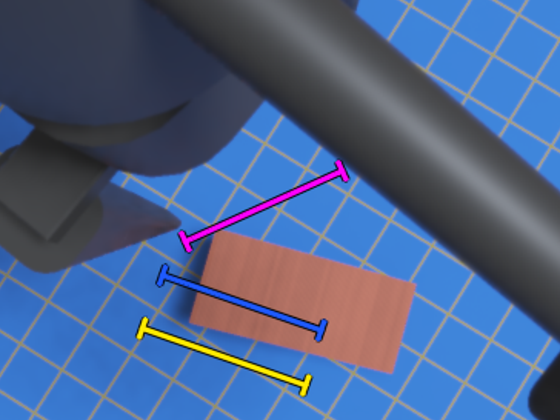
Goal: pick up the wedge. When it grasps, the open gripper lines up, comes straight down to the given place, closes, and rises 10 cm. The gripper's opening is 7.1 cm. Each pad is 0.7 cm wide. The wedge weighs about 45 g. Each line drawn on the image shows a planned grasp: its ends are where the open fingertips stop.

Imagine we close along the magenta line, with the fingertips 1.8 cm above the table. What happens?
A finger catches its edge, and pushes it aside.
